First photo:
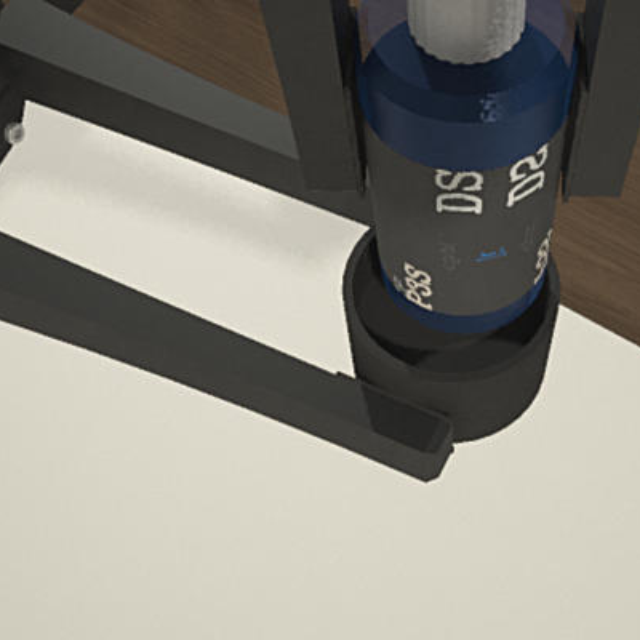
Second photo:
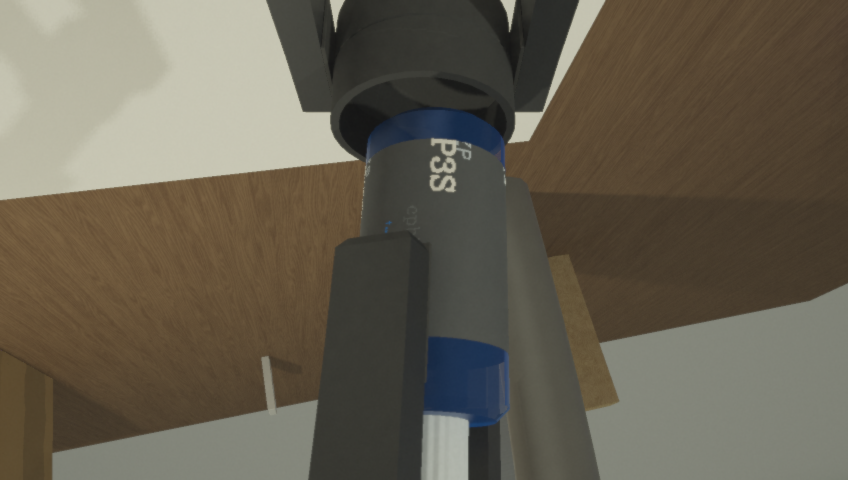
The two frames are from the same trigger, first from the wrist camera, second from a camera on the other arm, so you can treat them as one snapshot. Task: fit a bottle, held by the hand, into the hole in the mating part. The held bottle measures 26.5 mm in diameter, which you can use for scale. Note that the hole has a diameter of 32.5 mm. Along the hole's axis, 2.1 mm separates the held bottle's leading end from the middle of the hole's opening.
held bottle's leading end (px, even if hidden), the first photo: (463, 268)
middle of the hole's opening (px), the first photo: (451, 285)
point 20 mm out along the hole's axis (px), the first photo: (453, 210)
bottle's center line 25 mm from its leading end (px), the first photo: (464, 171)
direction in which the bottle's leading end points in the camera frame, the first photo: [-0.01, 0.43, 0.90]
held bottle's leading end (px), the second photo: (436, 140)
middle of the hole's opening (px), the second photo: (422, 129)
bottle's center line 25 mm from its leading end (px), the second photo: (432, 260)
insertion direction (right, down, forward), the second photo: [0.00, -0.92, 0.38]
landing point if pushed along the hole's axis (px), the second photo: (436, 131)
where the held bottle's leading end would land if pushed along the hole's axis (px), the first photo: (463, 275)
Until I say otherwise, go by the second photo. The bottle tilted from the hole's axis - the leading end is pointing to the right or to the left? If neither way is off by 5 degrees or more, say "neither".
neither
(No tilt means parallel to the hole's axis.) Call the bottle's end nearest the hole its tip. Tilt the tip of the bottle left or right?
Left
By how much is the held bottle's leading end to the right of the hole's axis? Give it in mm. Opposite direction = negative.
3
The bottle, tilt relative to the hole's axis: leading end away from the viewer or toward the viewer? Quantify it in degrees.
0 degrees
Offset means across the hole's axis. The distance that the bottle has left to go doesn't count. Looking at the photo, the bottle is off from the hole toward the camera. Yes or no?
No
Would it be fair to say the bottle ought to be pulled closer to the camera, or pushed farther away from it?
pulled
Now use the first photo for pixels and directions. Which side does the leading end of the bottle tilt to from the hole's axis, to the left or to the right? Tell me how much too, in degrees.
1 degree right
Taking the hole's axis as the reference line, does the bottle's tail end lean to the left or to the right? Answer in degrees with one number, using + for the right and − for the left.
-1
